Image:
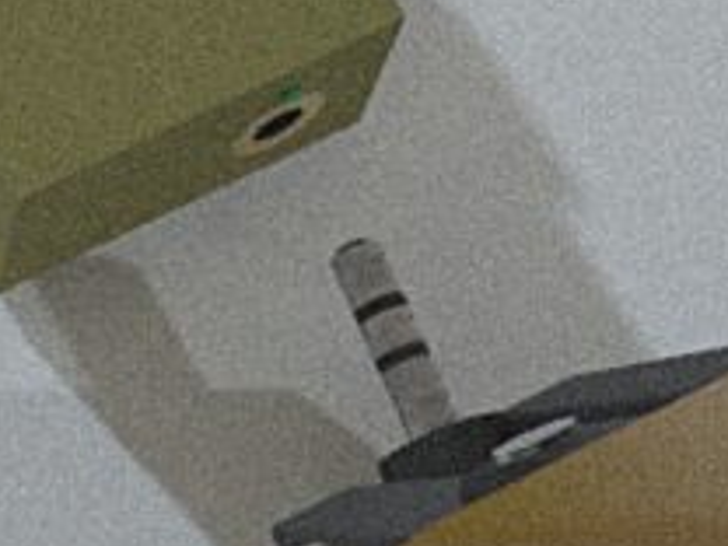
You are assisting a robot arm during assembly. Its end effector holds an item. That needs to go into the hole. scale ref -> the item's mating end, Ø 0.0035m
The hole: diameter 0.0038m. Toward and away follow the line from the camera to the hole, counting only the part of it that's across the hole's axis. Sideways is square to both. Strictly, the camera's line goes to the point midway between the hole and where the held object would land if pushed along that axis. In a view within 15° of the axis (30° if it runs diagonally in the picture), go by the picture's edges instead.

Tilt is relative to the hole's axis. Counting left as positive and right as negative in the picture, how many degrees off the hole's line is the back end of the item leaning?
8°
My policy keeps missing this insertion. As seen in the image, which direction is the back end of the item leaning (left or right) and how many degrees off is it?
Left, 8 degrees
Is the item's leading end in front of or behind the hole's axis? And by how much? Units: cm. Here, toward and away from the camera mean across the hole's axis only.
Behind, 0.04 cm
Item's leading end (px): (351, 245)
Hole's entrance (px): (277, 124)
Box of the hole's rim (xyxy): [251, 107, 303, 141]
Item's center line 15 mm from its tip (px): (446, 455)
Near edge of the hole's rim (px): (272, 116)
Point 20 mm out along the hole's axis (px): (438, 379)
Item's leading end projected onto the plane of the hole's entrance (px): (276, 126)
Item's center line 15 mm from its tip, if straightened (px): (475, 440)
